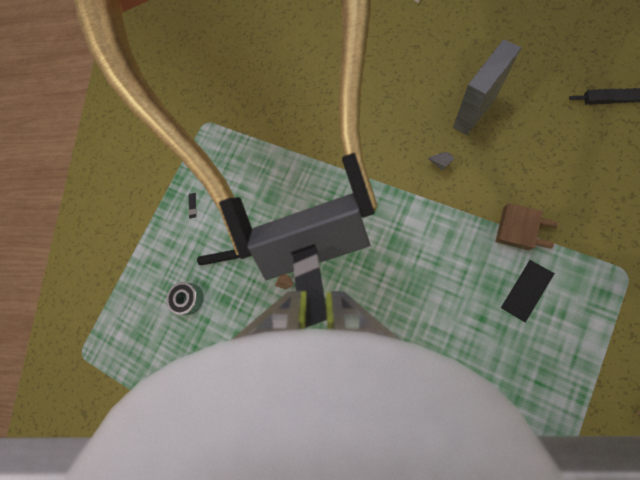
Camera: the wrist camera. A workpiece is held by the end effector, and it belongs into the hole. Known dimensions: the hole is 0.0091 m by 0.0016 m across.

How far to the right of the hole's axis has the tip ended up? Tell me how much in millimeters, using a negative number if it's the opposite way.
0
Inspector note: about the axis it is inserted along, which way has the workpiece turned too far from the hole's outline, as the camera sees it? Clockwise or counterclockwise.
counterclockwise
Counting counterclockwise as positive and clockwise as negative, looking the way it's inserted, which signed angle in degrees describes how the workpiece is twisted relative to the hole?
6°
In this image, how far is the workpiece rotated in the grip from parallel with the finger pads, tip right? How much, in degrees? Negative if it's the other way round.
-6
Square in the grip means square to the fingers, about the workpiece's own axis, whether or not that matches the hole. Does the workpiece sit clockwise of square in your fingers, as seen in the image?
No
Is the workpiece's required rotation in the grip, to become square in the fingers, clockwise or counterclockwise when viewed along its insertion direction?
Clockwise
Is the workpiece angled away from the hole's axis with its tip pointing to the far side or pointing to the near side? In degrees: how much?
12° to the near side
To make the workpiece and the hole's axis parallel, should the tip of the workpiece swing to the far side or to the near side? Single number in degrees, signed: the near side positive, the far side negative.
-12
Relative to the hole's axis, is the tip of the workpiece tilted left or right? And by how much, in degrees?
4° left
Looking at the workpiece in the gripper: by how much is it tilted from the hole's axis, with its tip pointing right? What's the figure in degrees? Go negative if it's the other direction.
-4
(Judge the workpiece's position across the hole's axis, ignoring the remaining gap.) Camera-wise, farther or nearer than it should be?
Nearer
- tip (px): [304, 252]
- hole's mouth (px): [303, 250]
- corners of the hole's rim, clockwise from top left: [290, 252], [314, 244], [316, 248], [292, 256]
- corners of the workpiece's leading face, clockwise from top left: [292, 256], [315, 246], [317, 248], [294, 258]
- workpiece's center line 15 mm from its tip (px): [308, 284]
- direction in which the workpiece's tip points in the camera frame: [-0.11, -0.63, 0.76]
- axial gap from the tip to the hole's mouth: 4 mm
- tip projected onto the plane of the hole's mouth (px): [304, 246]
